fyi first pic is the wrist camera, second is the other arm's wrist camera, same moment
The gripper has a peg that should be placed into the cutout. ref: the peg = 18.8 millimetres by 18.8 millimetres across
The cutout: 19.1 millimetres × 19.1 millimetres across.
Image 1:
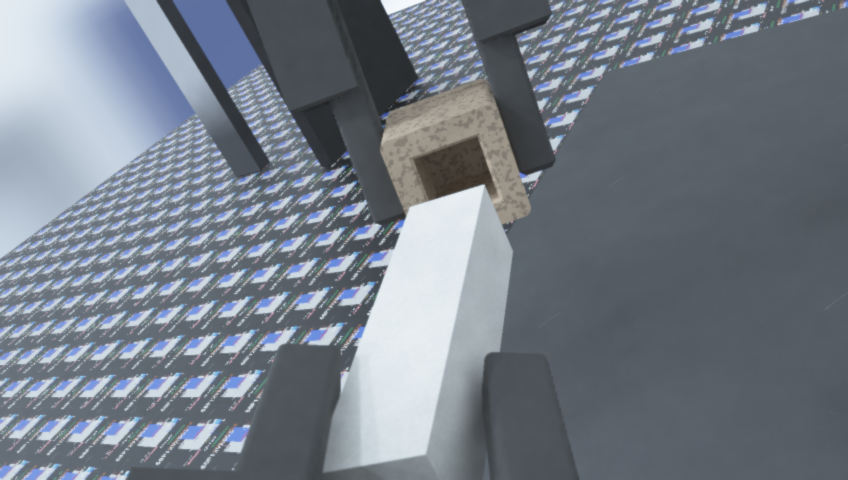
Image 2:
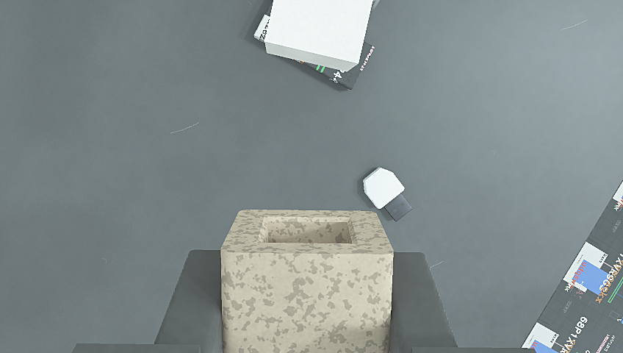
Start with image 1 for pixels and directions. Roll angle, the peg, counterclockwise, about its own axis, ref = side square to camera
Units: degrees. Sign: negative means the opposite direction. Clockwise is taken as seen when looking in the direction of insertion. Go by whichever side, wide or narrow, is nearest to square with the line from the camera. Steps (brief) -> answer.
Across its tip, its midline runs from [425, 239] to [499, 218]
Square to the camera, that would run from [423, 219] to [500, 238]
So it's rolled about 34° counterclockwise
Final answer: 34
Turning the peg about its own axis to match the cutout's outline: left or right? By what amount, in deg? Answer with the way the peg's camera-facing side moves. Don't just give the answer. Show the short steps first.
Across its tip, its midline runs from [425, 239] to [499, 218]
Matched to the cutout, that would run from [425, 238] to [499, 220]
So it's rolled about 3° left
Final answer: 3° right
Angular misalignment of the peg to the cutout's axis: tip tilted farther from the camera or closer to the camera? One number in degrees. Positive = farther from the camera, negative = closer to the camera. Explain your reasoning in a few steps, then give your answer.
Tip at [461, 229]
50 mm back along its center line: [427, 369]
If it were straight, that would be at [472, 333]
The difference has a component of 35.5 px farther from the camera
At about 4.82 px/mm, that's 35.5 / 4.82 = 7.4 mm
Its back end leans asin(7.4 / 50) = 9° that way, so its tip points closer to the camera
Final answer: -9
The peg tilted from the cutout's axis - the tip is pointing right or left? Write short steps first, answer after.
Tip at [461, 229]
50 mm back along its center line: [427, 369]
If it were straight, that would be at [472, 333]
The difference has a component of 48.6 px left
At about 5.54 px/mm, that's 48.6 / 5.54 = 8.8 mm
Its back end leans asin(8.8 / 50) = 10° that way, so its tip points right
Final answer: Right
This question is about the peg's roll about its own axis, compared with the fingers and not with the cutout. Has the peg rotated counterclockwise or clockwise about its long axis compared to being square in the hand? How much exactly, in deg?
26° counterclockwise
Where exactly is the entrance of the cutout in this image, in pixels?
[456, 179]
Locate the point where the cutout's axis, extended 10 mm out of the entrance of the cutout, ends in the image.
[457, 191]
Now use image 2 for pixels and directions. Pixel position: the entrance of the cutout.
[307, 229]
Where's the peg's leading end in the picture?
[309, 57]
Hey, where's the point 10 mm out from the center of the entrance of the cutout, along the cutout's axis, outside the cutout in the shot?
[308, 185]
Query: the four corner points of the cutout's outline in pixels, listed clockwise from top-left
[267, 217], [347, 218], [353, 242], [261, 241]
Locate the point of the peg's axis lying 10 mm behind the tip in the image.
[319, 10]
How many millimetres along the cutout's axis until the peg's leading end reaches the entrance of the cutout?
37.6 mm
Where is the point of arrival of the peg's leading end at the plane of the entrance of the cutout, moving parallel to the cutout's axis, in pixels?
[307, 228]
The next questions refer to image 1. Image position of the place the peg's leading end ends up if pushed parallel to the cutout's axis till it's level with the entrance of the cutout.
[456, 180]
